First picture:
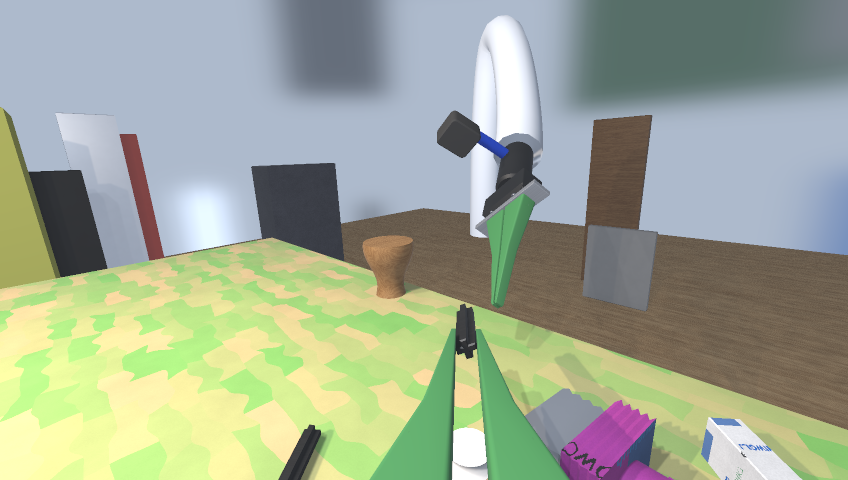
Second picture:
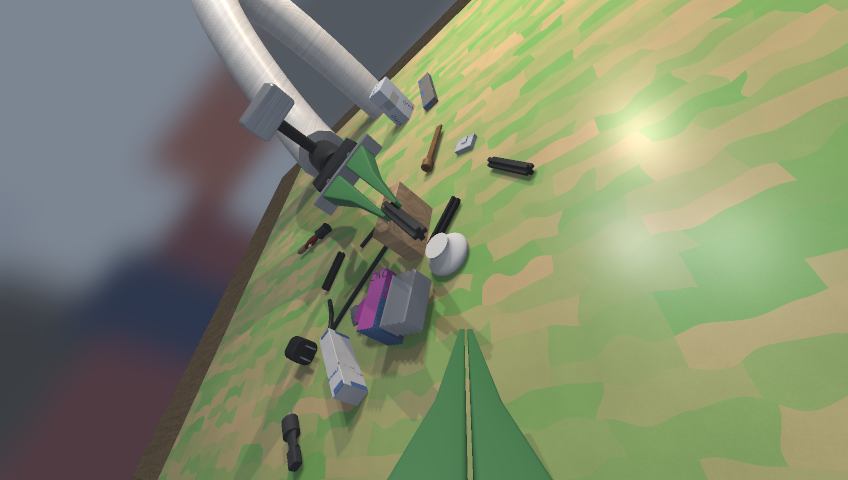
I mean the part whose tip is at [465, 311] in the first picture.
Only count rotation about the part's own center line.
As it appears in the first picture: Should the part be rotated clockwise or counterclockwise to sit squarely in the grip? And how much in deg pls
clockwise, 20°
